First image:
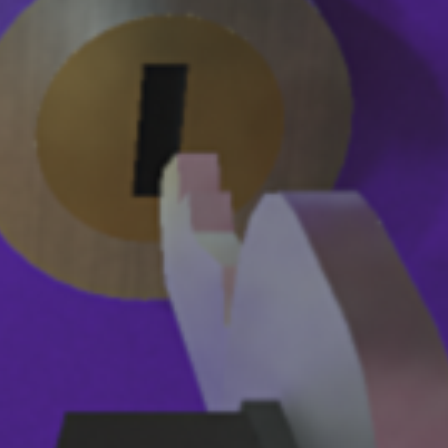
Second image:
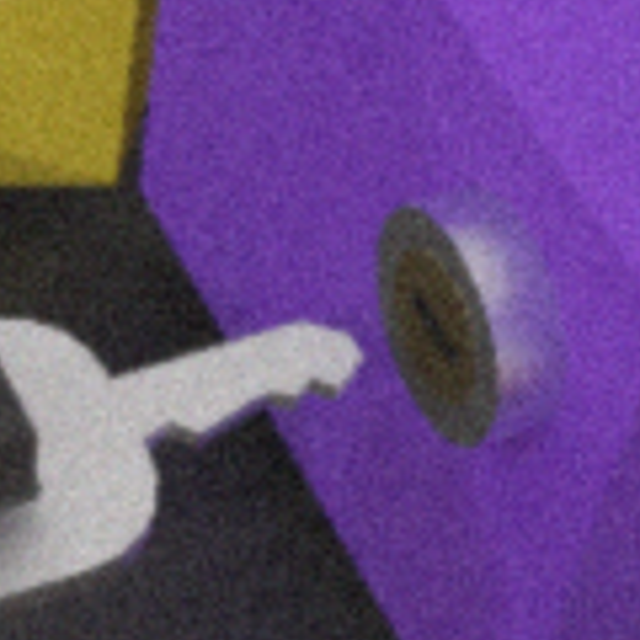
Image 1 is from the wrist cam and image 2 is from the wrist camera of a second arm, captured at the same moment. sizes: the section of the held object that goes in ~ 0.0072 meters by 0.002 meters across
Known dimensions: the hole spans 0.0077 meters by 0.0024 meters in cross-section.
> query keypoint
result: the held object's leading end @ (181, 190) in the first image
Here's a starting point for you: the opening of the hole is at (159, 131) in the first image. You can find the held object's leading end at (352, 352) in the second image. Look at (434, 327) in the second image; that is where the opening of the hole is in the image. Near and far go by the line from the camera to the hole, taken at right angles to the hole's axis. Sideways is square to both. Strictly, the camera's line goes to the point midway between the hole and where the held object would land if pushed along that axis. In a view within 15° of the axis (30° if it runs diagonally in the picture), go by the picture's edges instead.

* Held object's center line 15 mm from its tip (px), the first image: (235, 335)
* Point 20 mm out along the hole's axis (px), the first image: (226, 310)
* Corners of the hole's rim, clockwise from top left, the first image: (142, 63), (188, 63), (176, 196), (131, 196)
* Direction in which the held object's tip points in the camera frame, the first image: [-0.01, -0.47, 0.88]
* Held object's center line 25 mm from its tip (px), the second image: (66, 440)
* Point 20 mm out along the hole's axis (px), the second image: (210, 396)
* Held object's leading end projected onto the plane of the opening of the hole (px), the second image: (434, 327)
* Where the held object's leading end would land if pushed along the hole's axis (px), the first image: (158, 130)
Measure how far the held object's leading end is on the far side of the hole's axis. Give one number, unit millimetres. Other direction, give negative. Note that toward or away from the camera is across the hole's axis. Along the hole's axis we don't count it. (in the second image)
0.0
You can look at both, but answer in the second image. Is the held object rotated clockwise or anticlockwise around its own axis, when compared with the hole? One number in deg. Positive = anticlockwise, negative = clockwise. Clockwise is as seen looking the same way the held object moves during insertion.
0
